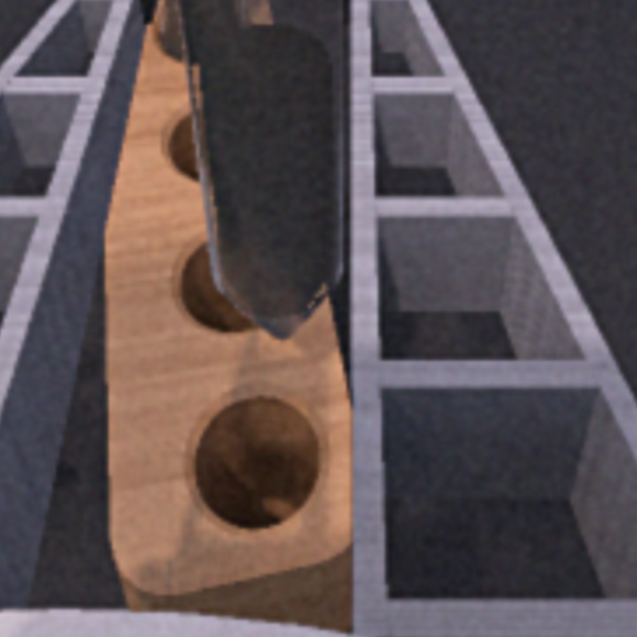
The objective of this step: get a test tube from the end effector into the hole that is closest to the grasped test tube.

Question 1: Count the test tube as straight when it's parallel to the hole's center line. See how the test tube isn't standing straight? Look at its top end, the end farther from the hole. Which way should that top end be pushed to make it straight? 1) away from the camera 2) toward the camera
2
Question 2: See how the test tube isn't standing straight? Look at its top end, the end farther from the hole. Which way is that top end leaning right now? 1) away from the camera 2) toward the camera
1
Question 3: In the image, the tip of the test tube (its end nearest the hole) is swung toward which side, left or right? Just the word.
right
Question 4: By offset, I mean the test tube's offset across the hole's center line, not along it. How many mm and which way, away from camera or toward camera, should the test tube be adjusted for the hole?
9.7 mm toward the camera.
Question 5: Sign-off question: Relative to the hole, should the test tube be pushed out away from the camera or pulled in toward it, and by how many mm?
In toward the camera, 9.7 mm
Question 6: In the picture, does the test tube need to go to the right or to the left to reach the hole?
It needs to go to the left.
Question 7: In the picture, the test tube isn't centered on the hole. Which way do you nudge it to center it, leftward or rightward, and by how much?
Leftward, 5.8 mm
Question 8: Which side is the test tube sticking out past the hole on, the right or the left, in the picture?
right
